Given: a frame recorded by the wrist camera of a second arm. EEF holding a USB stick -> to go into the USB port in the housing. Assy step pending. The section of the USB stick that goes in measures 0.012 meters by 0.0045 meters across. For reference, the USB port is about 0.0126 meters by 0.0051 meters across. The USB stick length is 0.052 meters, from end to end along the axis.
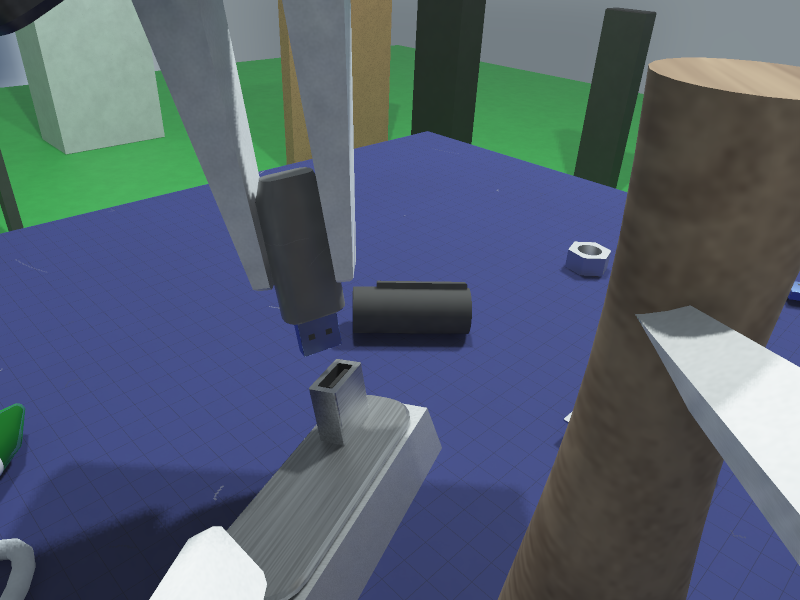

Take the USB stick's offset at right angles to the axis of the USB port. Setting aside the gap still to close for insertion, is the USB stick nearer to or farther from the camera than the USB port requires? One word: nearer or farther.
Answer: farther
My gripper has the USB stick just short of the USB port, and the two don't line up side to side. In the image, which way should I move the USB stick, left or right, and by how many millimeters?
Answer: Right, 2.5 mm
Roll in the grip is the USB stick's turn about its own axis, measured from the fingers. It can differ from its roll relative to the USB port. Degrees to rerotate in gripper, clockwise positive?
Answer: +27°
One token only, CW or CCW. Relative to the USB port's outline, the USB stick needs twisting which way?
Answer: CCW
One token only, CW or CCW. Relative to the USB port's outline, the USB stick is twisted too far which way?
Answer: CW
